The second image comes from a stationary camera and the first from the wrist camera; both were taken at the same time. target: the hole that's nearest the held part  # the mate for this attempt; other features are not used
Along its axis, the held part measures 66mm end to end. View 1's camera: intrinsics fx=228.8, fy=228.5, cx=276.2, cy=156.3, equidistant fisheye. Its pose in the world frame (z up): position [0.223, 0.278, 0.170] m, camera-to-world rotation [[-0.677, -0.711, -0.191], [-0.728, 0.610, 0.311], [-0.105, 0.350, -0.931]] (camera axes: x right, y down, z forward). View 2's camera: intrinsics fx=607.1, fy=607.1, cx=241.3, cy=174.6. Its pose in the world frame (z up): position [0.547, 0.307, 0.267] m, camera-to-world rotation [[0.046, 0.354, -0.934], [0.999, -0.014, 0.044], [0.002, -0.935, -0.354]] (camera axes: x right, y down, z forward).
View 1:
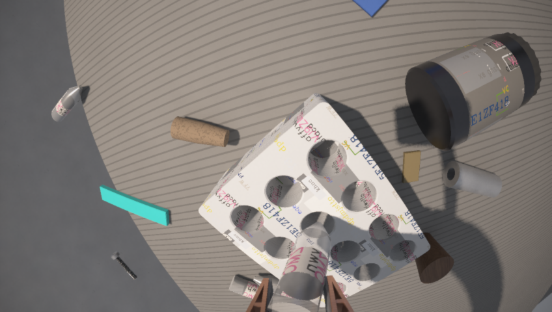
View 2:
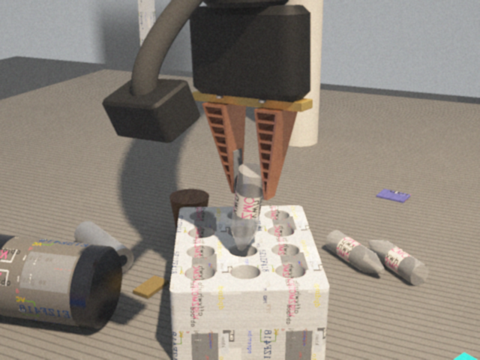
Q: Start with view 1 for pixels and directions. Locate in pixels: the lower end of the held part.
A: (318, 225)

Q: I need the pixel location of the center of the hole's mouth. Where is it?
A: (318, 226)

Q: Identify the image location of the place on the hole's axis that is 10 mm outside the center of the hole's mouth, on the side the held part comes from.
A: (318, 236)

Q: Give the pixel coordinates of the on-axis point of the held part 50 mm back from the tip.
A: (300, 287)

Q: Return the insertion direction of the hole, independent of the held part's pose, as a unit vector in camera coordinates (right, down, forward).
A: [0.11, -0.35, 0.93]

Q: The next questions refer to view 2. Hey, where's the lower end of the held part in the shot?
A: (241, 248)

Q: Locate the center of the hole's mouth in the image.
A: (243, 249)

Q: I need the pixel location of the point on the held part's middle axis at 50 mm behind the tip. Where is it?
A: (249, 190)

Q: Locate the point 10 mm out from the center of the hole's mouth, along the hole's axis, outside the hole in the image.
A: (243, 237)

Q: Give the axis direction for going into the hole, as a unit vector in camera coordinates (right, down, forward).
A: [0.00, 0.94, 0.35]

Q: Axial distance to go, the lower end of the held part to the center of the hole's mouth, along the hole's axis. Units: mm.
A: 2 mm

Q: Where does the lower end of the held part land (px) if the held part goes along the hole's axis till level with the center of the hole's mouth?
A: (241, 250)

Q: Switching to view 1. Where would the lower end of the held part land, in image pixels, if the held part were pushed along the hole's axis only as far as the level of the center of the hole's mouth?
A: (318, 223)

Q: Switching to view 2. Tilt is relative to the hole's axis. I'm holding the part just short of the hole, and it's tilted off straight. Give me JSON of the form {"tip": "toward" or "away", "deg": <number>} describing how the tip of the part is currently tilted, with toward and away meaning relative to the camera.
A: {"tip": "away", "deg": 10}

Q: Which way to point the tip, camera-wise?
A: Toward the camera.

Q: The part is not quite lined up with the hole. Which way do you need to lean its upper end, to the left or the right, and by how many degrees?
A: To the left, 7°

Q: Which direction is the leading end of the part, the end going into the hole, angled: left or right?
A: left

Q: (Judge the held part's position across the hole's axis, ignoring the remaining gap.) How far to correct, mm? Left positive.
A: -2 mm

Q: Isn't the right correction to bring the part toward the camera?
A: No

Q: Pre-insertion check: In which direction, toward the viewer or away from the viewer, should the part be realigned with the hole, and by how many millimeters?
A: Away from the viewer, 2 mm
